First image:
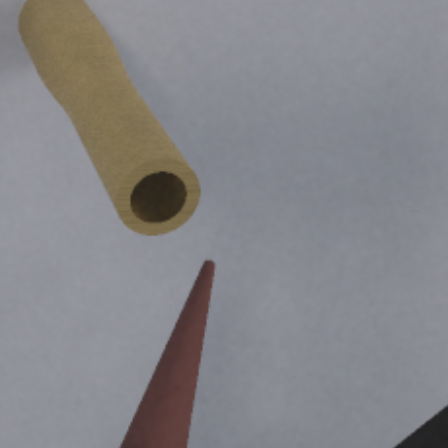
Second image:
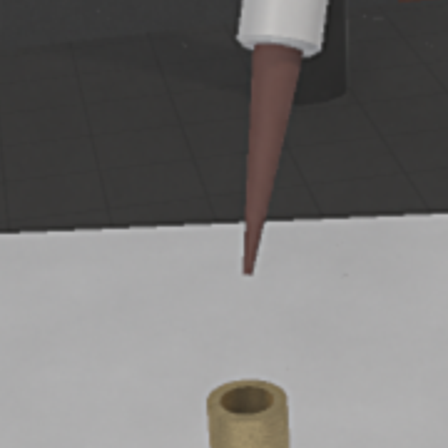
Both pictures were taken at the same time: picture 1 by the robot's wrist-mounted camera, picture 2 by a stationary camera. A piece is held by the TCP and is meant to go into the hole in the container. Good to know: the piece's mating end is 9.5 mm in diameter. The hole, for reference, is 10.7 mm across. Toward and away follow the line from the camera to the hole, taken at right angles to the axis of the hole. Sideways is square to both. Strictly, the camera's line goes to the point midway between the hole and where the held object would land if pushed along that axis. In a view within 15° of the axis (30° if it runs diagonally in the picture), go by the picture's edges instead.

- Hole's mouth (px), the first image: (158, 197)
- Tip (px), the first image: (209, 264)
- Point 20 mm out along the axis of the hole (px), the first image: (190, 252)
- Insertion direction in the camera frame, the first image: [-0.13, -0.48, 0.87]
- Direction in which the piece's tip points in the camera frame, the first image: [0.35, -0.65, 0.68]
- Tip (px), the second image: (247, 275)
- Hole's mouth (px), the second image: (246, 400)
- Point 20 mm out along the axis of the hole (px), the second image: (240, 309)
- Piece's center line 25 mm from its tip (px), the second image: (265, 143)
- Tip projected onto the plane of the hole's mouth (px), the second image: (255, 405)
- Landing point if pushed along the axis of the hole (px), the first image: (160, 184)

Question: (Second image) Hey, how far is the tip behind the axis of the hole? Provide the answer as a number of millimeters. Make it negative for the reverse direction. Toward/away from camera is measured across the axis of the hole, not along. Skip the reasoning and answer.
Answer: -2.2

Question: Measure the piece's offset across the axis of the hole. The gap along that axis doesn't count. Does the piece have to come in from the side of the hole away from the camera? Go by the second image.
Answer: No

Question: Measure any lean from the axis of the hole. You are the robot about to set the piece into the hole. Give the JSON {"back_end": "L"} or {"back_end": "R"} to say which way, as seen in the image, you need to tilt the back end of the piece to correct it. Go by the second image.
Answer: {"back_end": "L"}

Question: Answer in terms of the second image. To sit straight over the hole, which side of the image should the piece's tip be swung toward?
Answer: Right

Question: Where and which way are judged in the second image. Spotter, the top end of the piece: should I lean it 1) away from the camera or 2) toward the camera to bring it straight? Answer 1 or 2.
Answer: 2

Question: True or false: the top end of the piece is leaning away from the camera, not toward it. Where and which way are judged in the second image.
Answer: True

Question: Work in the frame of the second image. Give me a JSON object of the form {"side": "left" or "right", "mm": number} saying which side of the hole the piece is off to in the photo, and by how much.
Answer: {"side": "right", "mm": 1.7}

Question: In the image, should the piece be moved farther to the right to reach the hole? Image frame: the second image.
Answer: No
